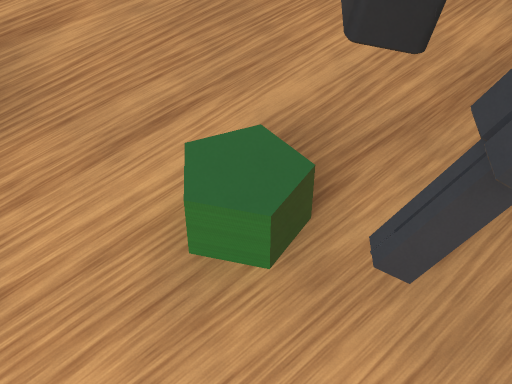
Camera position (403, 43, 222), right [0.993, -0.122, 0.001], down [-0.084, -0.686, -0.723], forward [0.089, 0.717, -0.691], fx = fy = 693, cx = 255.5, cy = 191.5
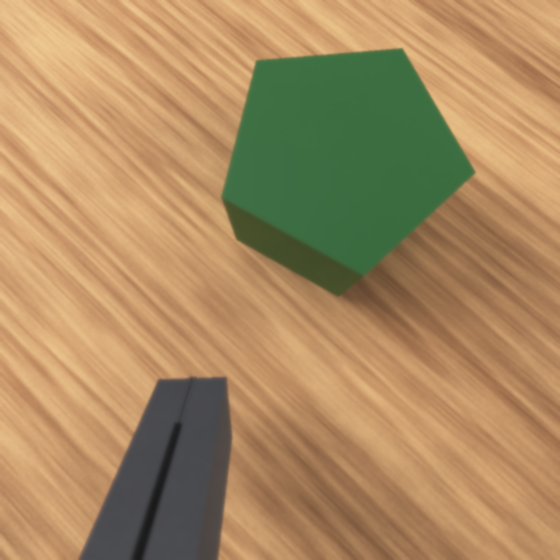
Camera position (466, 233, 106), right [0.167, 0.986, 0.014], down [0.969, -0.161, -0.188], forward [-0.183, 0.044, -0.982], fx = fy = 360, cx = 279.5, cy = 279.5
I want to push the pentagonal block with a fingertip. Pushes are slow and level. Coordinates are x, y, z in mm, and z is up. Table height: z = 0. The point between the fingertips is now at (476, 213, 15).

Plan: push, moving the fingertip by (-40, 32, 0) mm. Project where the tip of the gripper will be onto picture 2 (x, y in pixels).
(300, 227)

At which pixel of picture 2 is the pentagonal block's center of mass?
(333, 178)

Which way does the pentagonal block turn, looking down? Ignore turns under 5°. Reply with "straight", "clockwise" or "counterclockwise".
straight
